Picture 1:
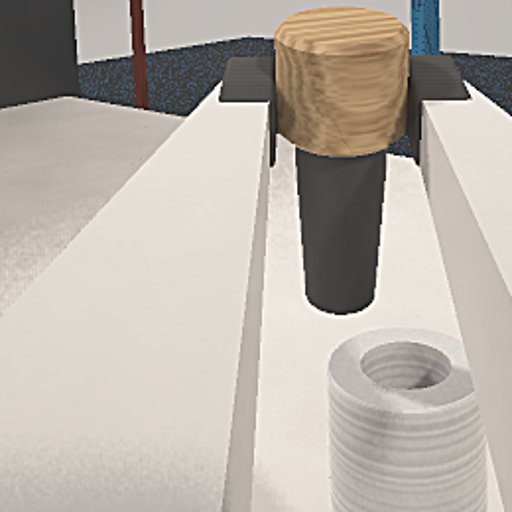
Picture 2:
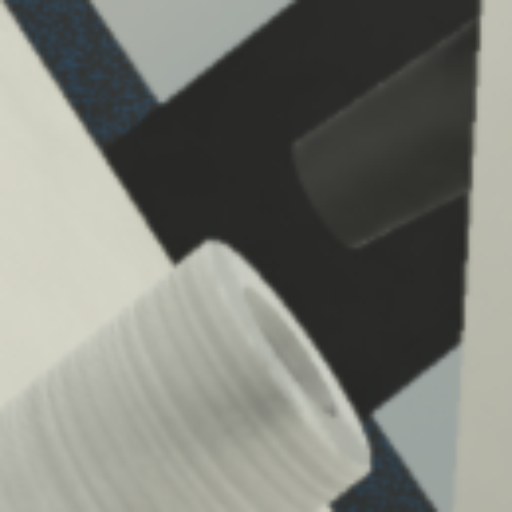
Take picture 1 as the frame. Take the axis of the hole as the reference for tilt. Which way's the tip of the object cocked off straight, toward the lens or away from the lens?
Away

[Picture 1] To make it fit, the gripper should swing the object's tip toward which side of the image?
Right

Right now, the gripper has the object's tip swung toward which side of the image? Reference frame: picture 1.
Left

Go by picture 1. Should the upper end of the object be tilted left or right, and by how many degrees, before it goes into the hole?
Left, 2 degrees

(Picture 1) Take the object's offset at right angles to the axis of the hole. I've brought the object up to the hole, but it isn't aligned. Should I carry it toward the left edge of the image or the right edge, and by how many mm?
The right edge, 9.0 mm
